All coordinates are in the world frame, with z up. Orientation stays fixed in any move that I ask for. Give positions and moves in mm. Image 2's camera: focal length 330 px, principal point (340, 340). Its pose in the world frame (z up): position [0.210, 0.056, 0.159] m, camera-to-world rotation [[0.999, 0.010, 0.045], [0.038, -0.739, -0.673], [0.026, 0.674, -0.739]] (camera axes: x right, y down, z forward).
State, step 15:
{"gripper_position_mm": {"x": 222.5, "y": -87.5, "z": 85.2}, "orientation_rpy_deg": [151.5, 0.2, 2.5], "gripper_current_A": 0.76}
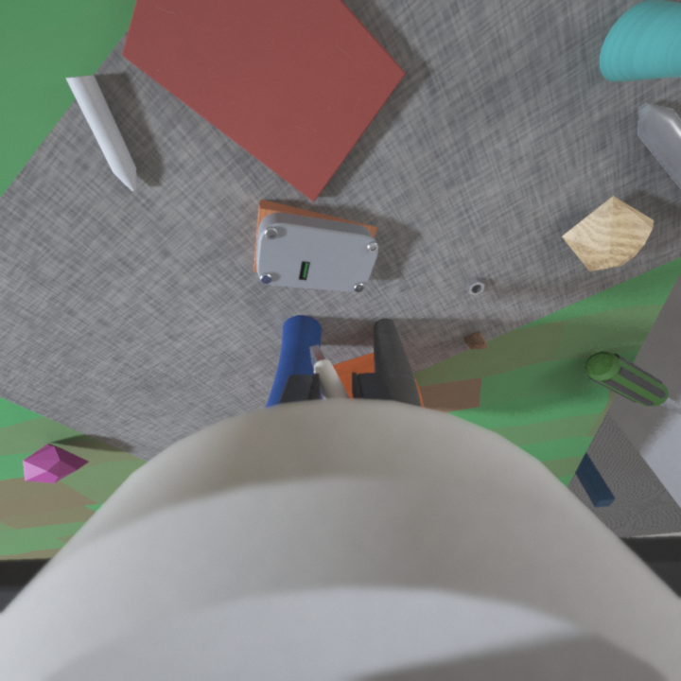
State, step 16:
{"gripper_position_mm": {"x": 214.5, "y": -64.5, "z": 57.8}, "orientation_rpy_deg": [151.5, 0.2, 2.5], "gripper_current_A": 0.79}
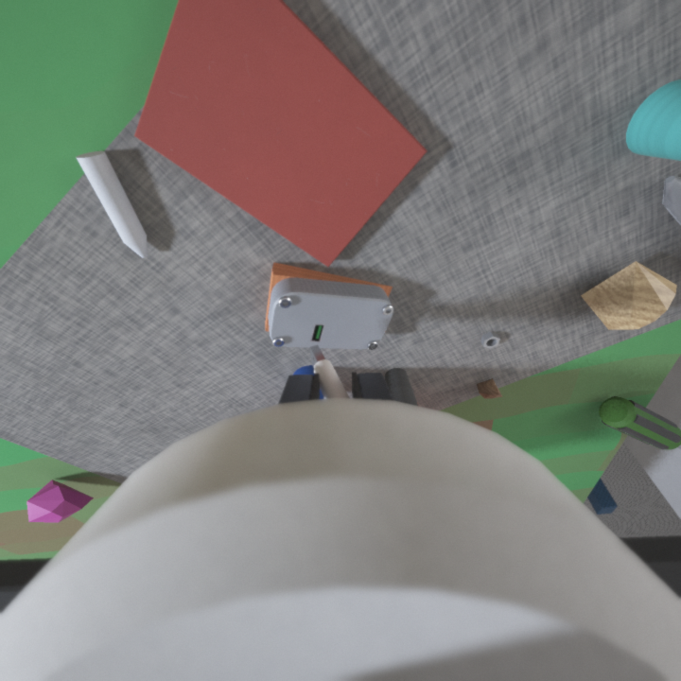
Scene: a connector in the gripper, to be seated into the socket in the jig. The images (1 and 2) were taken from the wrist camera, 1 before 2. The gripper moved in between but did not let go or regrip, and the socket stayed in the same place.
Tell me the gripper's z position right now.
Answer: 57.8

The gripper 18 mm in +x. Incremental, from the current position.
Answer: {"x": 18.0, "y": 0.0, "z": 0.0}

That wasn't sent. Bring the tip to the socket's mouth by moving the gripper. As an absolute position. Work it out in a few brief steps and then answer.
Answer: Now at {"x": 214.5, "y": -64.5, "z": 57.8}
Move by {"x": 1.1, "y": 0.3, "z": -16.1}
x: 214.5 + 1.1 = 215.6
y: -64.5 + 0.3 = -64.2
z: 57.8 - 16.1 = 41.7
So: {"x": 215.6, "y": -64.2, "z": 41.7}

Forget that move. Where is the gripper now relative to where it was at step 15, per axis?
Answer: {"x": -8.0, "y": 23.0, "z": -27.4}
